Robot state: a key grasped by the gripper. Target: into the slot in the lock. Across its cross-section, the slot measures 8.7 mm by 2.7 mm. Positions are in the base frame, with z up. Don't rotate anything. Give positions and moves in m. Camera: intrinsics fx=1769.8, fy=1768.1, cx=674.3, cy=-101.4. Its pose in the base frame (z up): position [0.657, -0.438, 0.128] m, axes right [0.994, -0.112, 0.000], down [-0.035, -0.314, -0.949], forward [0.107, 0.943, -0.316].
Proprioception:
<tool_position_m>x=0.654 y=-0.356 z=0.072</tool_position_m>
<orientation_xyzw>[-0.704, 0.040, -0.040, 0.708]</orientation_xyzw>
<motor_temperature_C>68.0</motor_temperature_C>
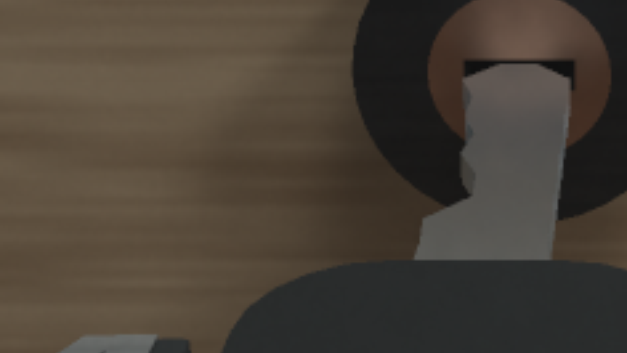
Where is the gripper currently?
x=0.654 y=-0.356 z=0.072

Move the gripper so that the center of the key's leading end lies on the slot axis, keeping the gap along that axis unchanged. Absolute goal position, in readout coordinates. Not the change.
x=0.654 y=-0.356 z=0.072

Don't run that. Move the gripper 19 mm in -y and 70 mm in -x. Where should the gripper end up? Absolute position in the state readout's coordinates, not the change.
x=0.584 y=-0.375 z=0.072
